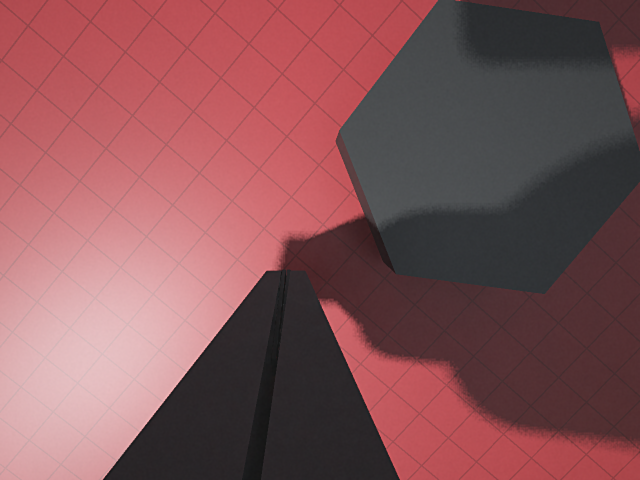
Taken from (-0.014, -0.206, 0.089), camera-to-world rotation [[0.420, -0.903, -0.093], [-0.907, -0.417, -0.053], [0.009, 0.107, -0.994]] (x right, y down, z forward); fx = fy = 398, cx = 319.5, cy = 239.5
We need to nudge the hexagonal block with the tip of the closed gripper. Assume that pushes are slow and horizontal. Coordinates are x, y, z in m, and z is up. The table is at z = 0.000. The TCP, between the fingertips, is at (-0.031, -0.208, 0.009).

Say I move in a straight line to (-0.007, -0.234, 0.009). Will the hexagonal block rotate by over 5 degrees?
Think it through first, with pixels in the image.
The push goes from (286, 277) to (451, 224).
In the image, it goes mostly right.
The center of mass is at (478, 156).
The push's line passes below the center of mass.
Pushing right, below the center of mass, turns it counterclockwise.
Answer: Yes.
